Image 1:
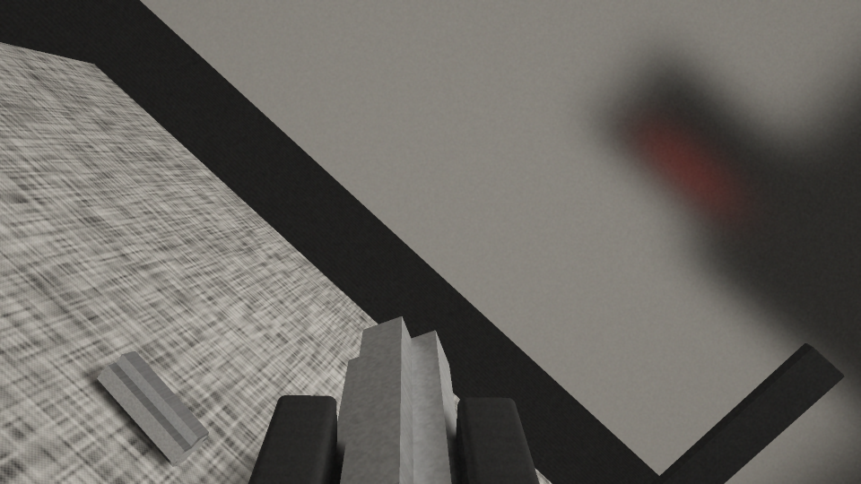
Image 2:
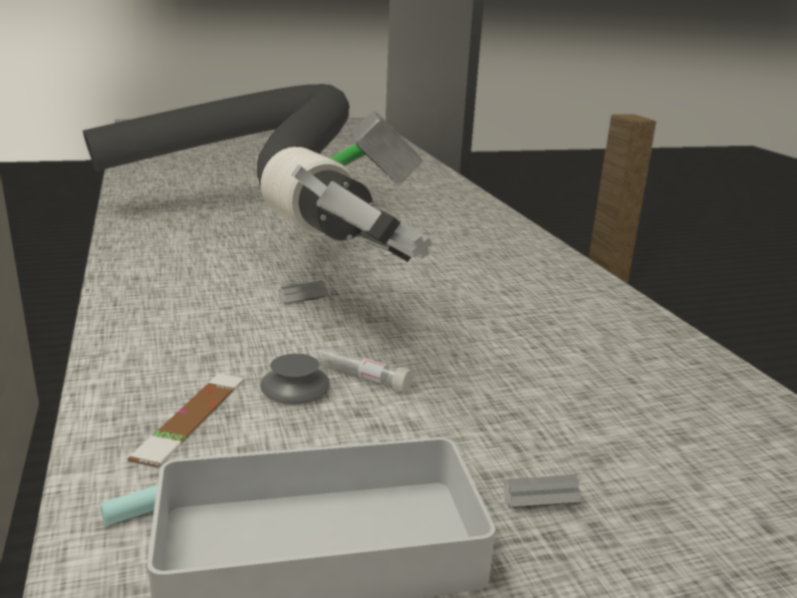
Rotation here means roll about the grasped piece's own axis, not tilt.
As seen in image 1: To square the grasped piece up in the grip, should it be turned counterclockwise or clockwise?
Clockwise

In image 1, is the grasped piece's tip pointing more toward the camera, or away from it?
Away

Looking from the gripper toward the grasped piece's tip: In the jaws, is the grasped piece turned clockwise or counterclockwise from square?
Counterclockwise
